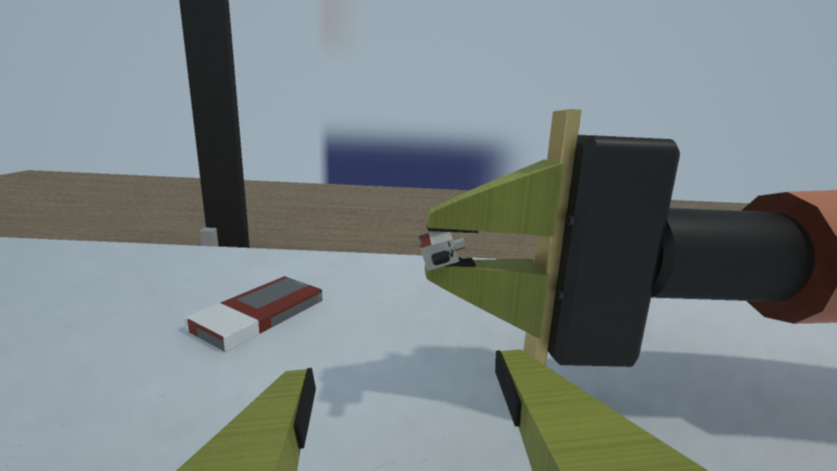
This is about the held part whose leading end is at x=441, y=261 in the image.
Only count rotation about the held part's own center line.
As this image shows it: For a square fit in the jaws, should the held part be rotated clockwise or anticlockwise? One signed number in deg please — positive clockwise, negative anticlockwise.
19
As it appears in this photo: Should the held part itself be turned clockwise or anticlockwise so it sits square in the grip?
clockwise
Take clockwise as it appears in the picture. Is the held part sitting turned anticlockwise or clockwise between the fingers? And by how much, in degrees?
anticlockwise, 19°
